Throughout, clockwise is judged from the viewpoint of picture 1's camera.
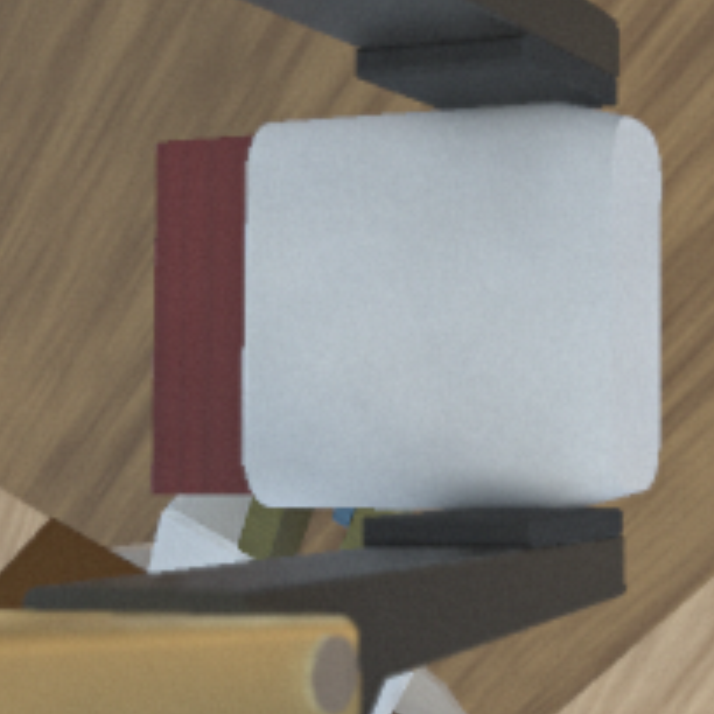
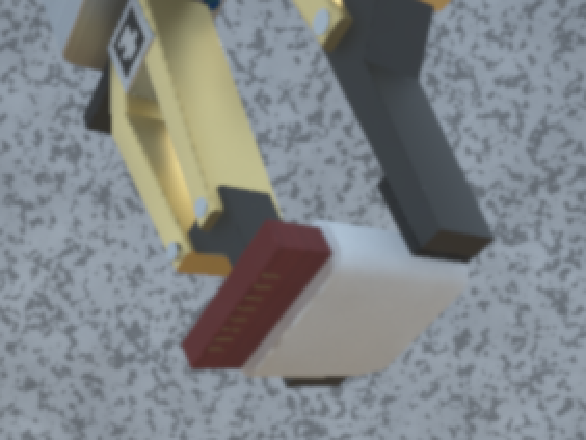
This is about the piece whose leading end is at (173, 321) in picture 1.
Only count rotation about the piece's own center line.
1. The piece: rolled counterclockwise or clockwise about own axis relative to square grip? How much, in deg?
2.5° clockwise
